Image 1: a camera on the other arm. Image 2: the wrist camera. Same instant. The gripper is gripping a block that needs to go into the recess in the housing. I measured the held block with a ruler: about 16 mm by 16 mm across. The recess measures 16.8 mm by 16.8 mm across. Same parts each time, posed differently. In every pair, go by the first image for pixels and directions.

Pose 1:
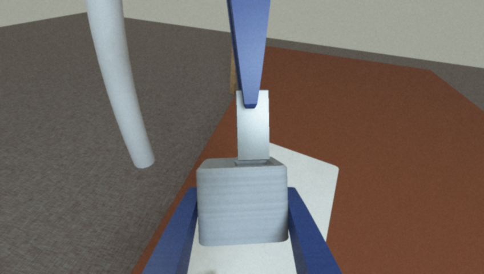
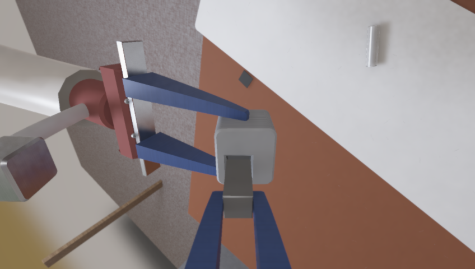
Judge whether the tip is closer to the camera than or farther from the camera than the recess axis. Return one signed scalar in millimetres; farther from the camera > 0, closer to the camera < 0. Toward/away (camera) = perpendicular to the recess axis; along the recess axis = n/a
0.0
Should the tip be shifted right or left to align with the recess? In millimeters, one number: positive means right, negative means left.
0.2
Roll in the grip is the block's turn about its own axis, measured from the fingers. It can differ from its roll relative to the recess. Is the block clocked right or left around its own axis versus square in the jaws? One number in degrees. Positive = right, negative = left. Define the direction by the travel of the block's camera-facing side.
0
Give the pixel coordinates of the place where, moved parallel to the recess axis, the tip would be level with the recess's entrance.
(252, 162)

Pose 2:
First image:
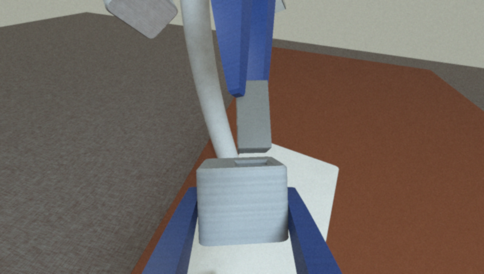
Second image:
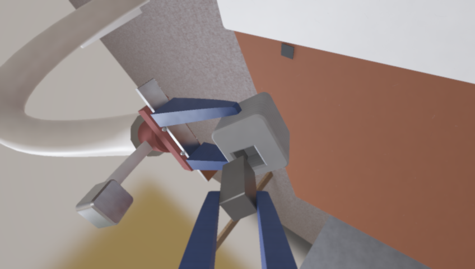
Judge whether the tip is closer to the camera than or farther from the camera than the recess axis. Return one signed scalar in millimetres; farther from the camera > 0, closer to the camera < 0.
-6.3
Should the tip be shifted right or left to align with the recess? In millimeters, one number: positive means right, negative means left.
-0.6
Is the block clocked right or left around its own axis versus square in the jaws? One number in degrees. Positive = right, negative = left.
30
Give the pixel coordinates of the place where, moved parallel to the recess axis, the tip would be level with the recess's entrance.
(253, 164)

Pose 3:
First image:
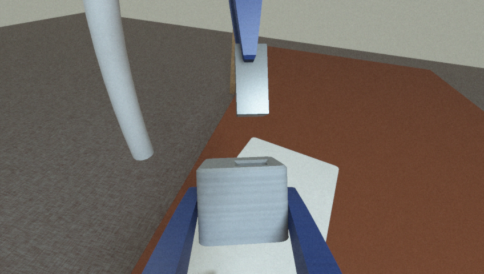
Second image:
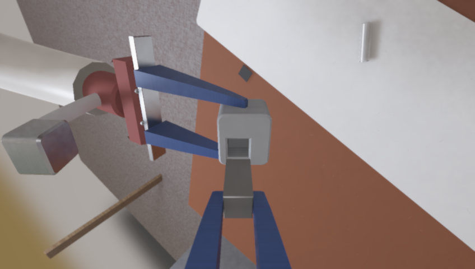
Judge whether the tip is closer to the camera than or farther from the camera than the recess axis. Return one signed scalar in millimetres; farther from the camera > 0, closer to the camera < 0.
0.0
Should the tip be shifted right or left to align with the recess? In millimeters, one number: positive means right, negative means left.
0.0
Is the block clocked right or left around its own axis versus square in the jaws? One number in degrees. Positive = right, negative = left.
0
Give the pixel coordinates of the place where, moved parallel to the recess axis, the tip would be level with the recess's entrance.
(252, 162)

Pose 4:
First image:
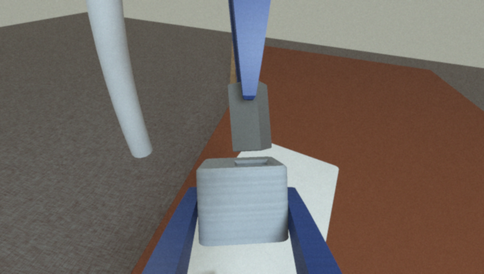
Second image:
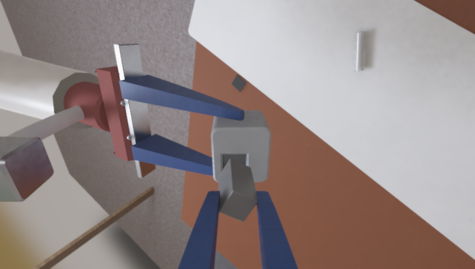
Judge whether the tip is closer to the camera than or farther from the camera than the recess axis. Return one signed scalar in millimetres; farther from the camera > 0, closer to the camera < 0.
-0.1
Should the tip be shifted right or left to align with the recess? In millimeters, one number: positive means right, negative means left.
-0.3
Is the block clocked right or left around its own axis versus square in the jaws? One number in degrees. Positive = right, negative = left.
-30
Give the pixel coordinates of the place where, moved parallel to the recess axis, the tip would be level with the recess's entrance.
(253, 162)

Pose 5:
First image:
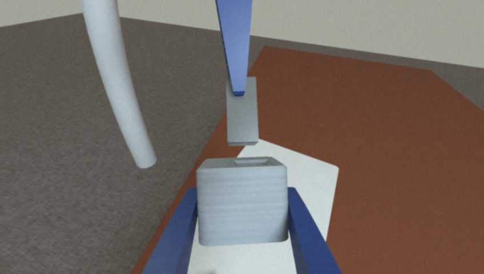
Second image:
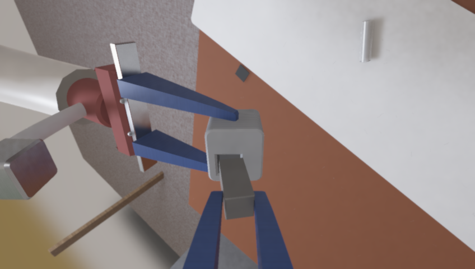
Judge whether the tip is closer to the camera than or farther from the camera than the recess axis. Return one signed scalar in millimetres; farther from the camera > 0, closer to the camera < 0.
1.6
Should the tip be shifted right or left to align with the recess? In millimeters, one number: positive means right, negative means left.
5.2
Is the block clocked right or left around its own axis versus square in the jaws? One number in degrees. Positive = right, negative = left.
0
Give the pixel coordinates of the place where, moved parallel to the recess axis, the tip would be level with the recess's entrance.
(243, 162)
